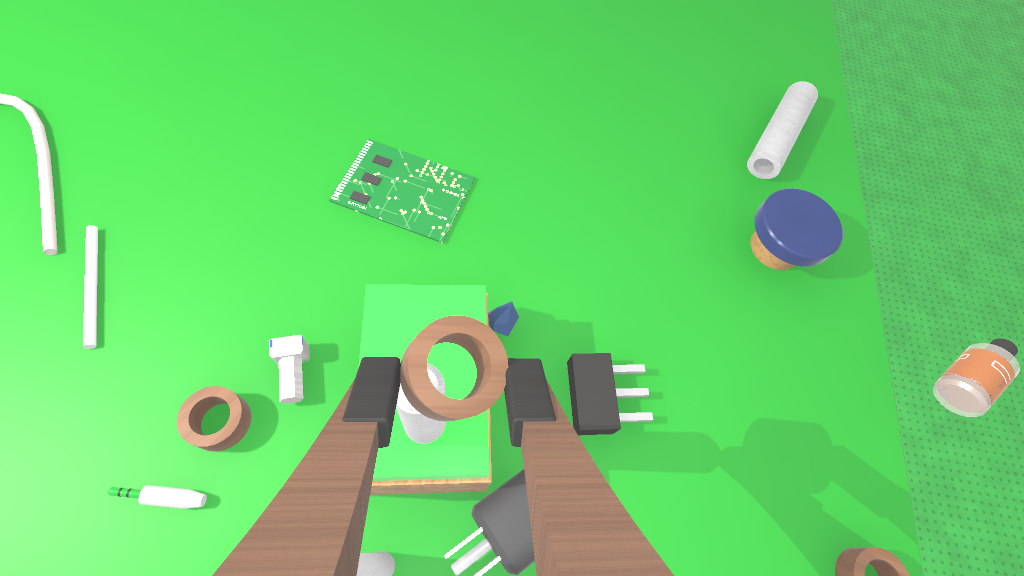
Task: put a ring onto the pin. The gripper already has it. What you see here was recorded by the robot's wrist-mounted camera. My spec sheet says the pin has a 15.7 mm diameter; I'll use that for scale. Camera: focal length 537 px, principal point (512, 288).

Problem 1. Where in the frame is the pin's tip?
(417, 385)
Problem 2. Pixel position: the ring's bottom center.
(447, 372)
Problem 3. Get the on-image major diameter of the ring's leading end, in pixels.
95
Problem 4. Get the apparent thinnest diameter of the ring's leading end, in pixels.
92
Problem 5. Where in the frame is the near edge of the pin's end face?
(419, 405)
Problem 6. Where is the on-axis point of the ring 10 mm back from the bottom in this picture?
(456, 367)
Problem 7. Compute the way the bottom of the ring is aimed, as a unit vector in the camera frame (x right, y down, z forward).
[-0.35, 0.28, 0.90]
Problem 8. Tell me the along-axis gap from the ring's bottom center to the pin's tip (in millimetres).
10.8
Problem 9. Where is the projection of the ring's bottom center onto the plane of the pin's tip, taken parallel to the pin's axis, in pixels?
(447, 383)
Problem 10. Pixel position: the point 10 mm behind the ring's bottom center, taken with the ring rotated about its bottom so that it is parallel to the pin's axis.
(447, 361)
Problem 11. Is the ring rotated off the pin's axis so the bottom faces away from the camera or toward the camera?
away
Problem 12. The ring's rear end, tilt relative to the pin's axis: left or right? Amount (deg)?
12.8° right
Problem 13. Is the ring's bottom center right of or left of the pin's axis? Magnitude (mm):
8.6 mm right
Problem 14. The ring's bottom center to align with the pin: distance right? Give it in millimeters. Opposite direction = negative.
-8.6
